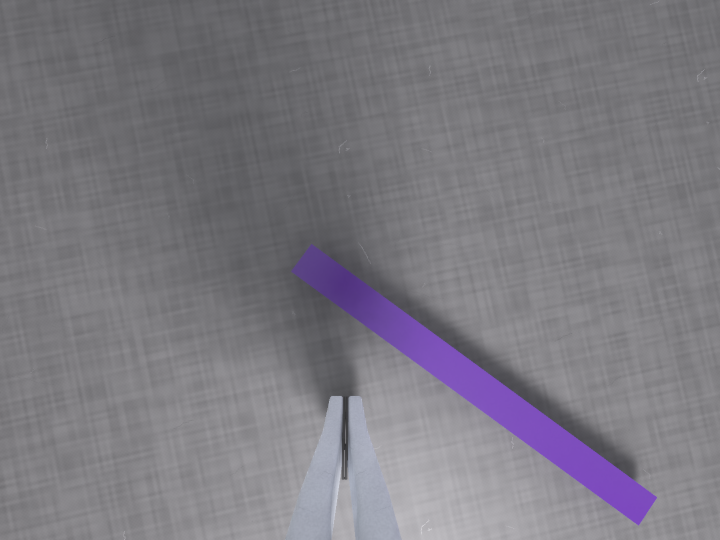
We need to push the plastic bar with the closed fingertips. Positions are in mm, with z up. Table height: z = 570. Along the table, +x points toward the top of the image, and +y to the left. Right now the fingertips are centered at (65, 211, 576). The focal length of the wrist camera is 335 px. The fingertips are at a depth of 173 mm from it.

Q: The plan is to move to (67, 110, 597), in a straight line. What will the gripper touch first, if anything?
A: Nothing

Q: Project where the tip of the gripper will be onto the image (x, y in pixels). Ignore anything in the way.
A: (563, 425)

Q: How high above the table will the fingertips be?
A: 27 mm

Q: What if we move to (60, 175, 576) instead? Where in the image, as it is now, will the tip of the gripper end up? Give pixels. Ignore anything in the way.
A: (415, 423)

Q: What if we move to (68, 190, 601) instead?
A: (394, 429)
